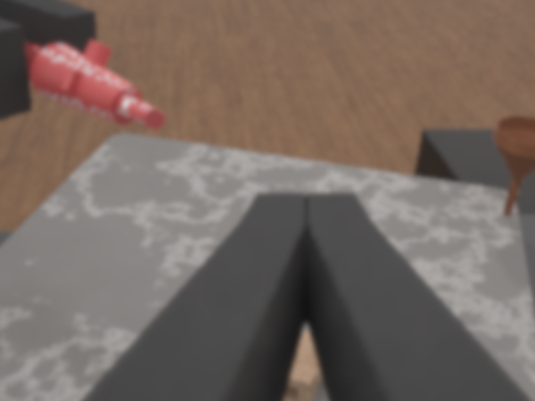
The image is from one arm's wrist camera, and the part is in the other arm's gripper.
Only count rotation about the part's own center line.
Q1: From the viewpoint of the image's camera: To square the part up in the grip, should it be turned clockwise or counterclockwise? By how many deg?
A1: 31° counterclockwise
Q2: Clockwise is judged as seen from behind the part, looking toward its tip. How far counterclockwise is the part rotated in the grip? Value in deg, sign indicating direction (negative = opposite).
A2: 31
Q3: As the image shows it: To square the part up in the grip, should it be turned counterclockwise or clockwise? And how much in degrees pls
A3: 31° counterclockwise
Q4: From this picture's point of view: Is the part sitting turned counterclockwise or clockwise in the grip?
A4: Clockwise
